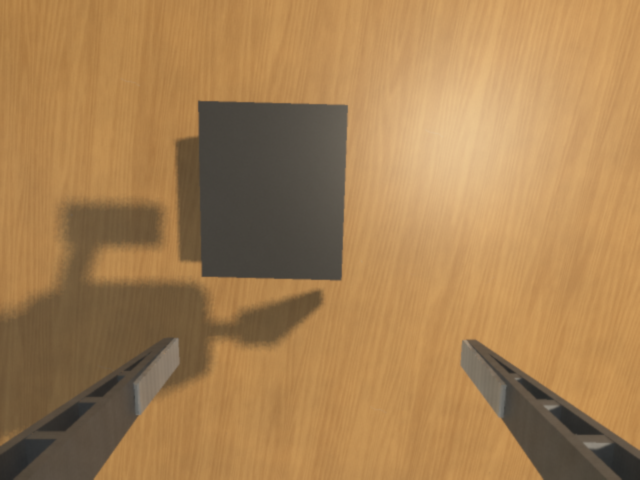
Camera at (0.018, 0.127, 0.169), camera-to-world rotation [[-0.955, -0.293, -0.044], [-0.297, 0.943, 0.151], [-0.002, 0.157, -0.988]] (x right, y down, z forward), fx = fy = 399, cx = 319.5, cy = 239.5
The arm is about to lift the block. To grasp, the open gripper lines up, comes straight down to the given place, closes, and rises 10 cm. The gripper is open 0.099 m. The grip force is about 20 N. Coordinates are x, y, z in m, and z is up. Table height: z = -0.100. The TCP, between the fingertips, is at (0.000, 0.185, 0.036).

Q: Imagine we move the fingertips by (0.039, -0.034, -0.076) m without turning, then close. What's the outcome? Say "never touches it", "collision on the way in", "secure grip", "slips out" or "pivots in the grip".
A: secure grip

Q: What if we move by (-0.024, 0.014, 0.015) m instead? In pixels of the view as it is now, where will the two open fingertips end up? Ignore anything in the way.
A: (224, 429) and (532, 431)

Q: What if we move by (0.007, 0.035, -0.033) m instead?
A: (169, 386) and (392, 387)

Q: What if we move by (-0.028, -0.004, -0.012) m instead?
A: (263, 347) and (523, 349)

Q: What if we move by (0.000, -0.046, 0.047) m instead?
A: (154, 252) and (611, 254)
